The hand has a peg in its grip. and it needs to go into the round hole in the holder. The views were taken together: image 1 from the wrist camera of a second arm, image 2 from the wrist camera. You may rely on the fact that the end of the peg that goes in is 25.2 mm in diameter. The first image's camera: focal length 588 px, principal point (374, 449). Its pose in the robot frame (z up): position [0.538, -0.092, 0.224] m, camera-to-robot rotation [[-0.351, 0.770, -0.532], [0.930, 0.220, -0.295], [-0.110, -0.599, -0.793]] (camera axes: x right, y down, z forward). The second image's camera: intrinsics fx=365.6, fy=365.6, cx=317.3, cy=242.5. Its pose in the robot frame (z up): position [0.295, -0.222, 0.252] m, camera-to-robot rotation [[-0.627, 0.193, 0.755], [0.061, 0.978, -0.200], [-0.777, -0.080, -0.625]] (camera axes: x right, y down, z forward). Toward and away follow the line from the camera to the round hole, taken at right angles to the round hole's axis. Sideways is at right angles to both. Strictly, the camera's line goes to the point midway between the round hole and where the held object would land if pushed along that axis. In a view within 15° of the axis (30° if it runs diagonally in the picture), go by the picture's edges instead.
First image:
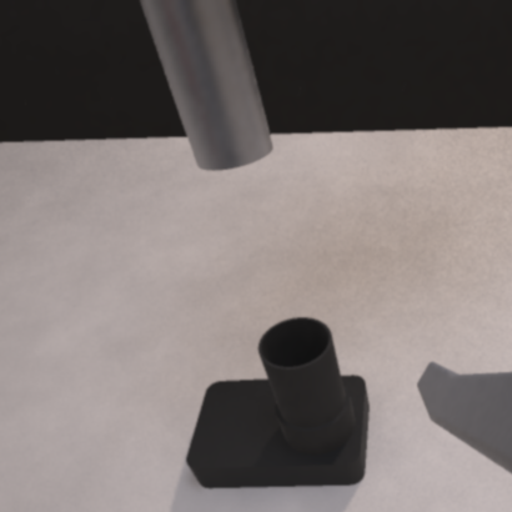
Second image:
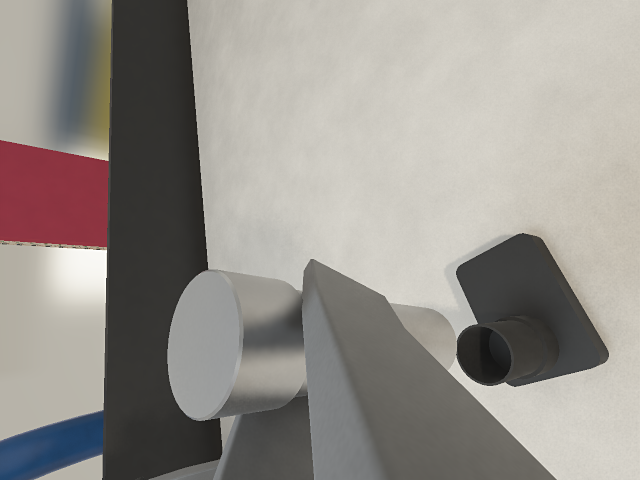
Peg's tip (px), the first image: (235, 155)
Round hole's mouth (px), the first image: (295, 342)
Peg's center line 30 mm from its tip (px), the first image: (202, 45)
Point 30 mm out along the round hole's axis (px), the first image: (276, 279)
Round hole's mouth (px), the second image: (482, 354)
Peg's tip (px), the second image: (423, 342)
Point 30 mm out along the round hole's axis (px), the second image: (449, 361)
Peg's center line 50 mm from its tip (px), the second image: (331, 341)
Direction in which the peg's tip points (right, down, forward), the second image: [0.70, 0.19, 0.69]
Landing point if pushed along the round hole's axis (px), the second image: (506, 329)
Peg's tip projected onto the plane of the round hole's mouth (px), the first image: (283, 315)
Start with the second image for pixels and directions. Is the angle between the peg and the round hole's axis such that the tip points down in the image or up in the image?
Down
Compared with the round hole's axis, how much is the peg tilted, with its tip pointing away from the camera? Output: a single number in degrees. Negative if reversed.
+8
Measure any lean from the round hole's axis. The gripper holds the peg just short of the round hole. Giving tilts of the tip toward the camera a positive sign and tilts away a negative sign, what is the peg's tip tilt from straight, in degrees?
-8°
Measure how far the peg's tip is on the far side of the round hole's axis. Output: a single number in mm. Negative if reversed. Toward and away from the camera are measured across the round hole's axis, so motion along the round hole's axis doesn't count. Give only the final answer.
-15.4
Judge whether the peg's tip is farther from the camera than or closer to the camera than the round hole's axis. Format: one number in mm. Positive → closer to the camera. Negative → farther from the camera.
+15.4
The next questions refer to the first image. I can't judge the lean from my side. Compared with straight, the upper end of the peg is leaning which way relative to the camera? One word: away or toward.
away
